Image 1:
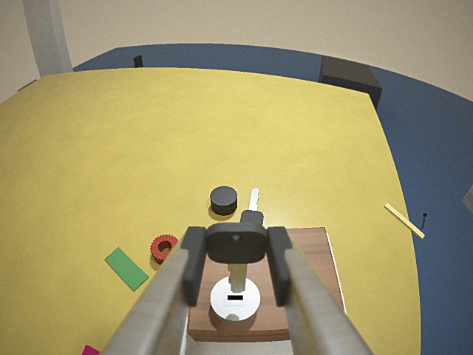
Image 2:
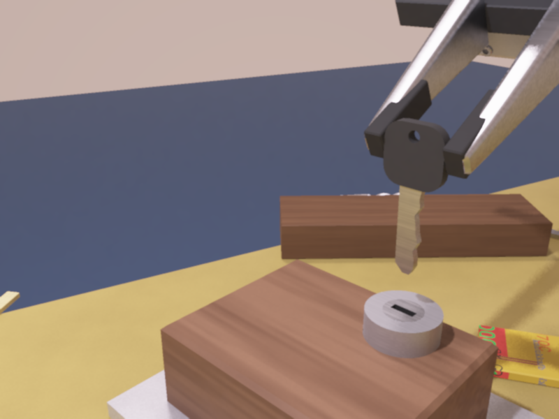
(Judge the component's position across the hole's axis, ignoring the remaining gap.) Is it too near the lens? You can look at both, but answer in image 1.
Yes
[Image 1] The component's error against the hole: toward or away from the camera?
Toward
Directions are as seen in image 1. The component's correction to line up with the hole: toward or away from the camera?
Away
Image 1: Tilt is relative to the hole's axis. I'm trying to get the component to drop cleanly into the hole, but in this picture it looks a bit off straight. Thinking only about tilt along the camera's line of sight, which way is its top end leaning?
Away from the camera
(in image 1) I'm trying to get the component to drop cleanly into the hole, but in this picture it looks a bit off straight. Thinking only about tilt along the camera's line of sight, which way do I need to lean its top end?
Toward the camera
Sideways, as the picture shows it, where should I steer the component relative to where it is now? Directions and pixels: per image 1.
Further left
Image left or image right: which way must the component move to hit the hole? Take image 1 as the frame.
Image left
